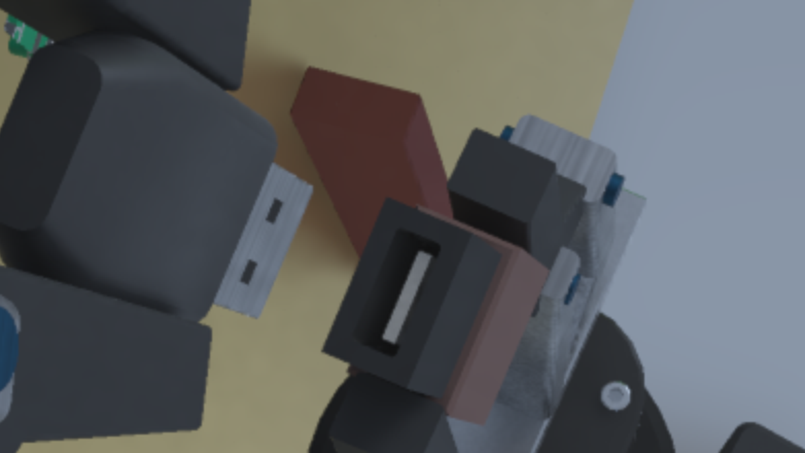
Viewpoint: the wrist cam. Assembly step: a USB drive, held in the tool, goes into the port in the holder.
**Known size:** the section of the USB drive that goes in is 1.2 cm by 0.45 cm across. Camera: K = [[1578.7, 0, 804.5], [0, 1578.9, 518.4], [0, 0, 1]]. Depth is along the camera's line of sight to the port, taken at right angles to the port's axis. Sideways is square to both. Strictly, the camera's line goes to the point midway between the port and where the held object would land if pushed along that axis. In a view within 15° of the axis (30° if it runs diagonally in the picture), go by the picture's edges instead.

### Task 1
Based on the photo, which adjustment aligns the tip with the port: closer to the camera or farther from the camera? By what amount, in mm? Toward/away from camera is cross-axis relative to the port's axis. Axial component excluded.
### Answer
3 mm closer
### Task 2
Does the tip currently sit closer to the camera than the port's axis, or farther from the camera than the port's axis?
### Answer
Farther
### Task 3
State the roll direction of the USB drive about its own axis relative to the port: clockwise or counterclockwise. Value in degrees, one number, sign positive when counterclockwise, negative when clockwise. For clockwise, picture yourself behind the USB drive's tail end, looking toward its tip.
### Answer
0
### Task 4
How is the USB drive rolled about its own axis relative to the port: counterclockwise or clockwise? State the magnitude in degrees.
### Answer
0 degrees
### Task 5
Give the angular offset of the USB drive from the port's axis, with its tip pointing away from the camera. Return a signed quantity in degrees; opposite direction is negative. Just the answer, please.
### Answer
0
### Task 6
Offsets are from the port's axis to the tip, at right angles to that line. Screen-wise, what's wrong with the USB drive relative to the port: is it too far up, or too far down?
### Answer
It's too far down on the screen.
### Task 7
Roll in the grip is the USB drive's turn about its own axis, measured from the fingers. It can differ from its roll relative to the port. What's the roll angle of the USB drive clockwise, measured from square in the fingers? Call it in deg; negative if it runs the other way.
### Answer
+16
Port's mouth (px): (396, 292)
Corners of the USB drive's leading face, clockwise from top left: (266, 166), (315, 187), (259, 320), (210, 299)
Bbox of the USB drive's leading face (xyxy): [210, 166, 315, 320]
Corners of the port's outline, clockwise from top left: (398, 226), (442, 245), (394, 358), (350, 339)
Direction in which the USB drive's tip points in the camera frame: [0.04, 0.01, 1.00]
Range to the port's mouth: 16.6 cm
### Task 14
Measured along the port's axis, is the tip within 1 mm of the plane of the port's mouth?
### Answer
No
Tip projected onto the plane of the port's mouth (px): (368, 292)
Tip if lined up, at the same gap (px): (296, 243)
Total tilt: 0 degrees
